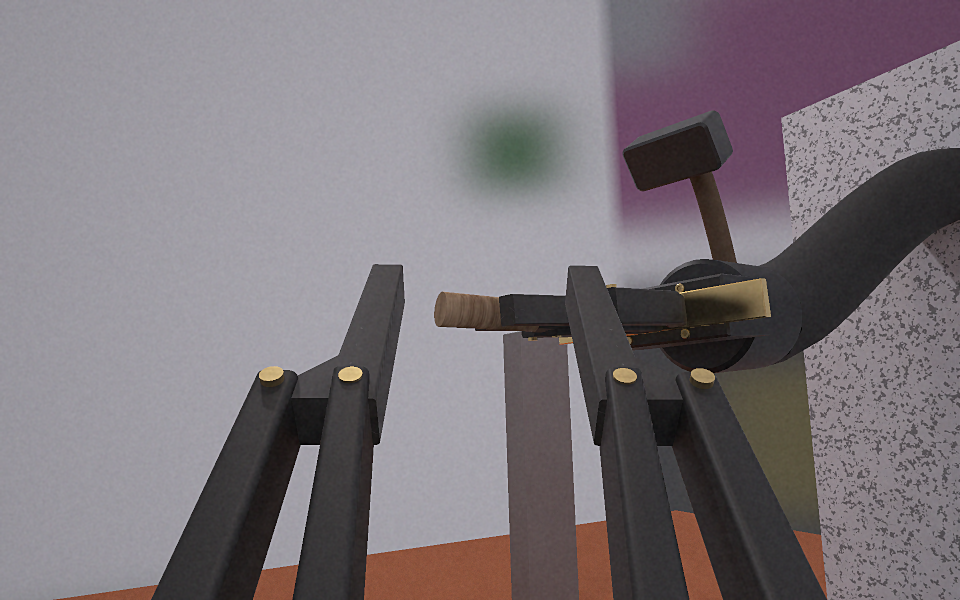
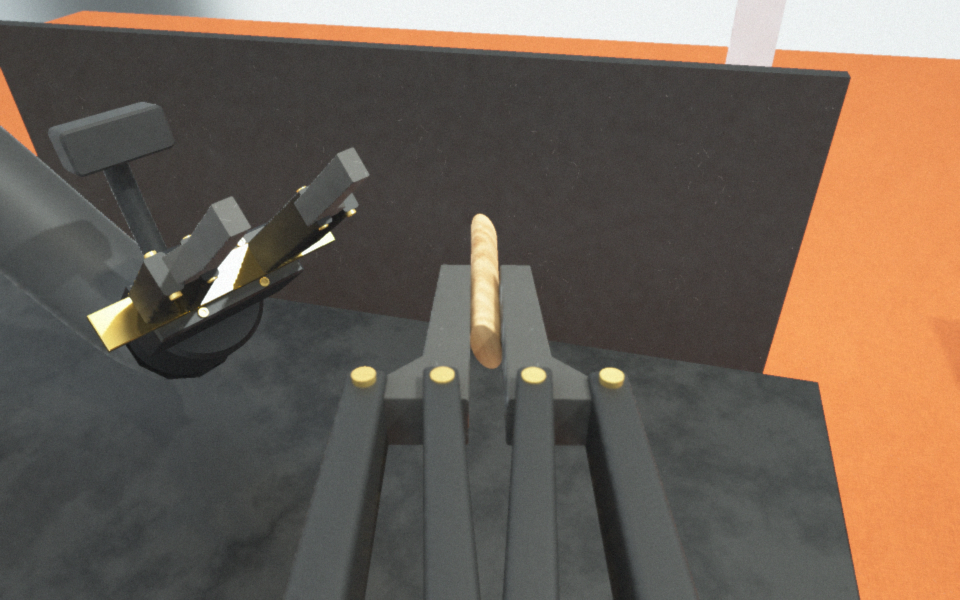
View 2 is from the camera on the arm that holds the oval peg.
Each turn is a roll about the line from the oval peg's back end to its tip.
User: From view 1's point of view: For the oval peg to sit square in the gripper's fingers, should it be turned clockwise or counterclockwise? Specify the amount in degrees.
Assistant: Counterclockwise, 16.7°
